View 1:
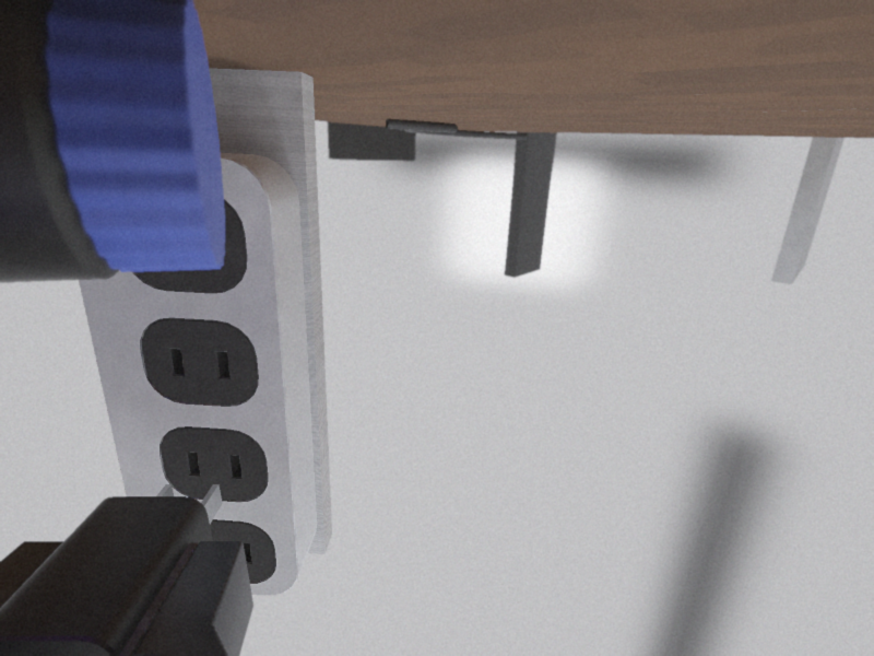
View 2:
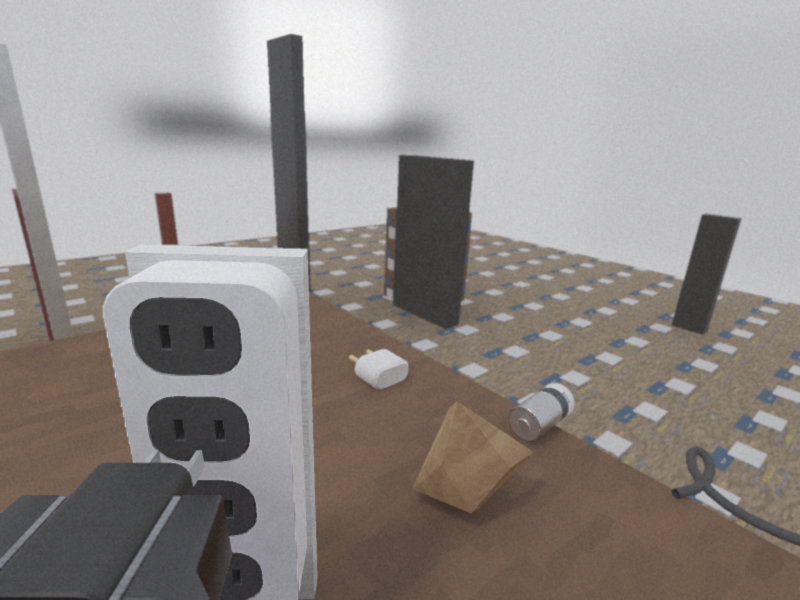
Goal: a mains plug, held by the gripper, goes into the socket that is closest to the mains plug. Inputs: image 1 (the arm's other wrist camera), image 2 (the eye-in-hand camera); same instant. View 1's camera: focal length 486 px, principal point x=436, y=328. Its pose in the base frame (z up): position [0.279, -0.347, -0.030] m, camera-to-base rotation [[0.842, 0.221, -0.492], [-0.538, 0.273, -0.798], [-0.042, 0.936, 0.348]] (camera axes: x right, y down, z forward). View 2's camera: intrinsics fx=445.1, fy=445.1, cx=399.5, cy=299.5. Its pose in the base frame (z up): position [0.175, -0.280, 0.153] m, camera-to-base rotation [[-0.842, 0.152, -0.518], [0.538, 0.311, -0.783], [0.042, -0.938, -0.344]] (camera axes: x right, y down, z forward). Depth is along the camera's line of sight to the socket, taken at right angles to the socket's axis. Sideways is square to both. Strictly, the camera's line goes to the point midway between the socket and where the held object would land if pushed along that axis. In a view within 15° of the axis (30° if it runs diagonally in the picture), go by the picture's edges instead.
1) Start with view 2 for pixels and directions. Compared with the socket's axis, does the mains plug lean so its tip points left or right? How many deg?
right, 2°
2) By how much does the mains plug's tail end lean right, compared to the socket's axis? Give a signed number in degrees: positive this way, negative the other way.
-2
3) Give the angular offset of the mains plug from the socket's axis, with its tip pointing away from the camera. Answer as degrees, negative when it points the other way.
-2
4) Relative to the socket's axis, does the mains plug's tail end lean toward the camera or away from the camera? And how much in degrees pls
away, 2°
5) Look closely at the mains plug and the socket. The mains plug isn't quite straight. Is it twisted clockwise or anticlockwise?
anticlockwise
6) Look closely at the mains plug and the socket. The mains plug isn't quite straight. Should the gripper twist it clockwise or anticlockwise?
clockwise
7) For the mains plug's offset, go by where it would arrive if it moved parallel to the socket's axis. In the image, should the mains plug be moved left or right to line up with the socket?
Right
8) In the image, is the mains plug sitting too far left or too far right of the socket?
Left
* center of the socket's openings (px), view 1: x=214, y=465
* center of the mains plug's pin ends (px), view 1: x=195, y=493
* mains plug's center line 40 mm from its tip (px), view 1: x=98, y=630
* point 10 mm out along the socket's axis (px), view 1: x=196, y=487
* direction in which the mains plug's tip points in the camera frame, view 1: [0.00, -0.35, 0.94]
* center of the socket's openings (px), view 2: x=199, y=430
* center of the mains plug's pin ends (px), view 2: x=180, y=458
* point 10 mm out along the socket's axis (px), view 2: x=186, y=451
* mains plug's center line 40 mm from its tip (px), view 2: x=93, y=585
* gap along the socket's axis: 12.7 mm
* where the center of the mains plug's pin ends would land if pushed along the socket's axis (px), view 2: x=196, y=431
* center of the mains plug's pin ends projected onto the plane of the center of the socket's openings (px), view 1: x=217, y=464
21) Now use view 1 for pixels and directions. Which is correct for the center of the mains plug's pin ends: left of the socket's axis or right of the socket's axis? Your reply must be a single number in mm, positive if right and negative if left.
0.5
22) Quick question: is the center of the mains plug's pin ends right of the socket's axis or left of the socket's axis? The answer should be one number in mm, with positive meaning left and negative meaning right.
-0.5
